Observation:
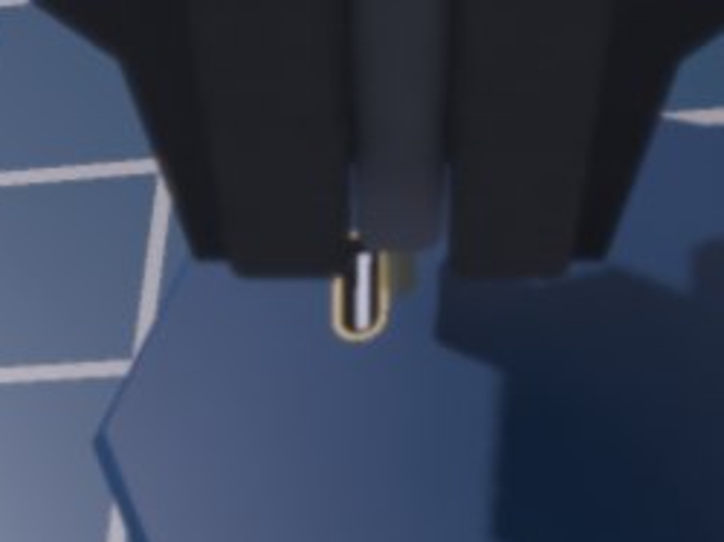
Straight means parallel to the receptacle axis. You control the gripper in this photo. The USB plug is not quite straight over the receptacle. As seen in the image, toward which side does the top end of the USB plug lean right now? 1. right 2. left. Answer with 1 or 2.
1
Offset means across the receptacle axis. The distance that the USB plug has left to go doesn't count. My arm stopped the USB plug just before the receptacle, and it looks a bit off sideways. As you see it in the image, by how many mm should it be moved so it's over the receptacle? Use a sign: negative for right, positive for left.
+3.5 mm
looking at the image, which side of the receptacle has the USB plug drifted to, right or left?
right
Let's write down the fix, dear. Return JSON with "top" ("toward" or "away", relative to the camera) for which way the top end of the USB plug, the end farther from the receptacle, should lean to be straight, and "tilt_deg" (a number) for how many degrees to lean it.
{"top": "away", "tilt_deg": 7}
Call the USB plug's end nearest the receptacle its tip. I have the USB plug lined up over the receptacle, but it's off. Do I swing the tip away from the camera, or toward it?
Toward the camera.
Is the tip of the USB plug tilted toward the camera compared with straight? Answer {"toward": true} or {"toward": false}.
{"toward": false}
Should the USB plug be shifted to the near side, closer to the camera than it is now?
No
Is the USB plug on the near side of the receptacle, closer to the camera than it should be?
Yes
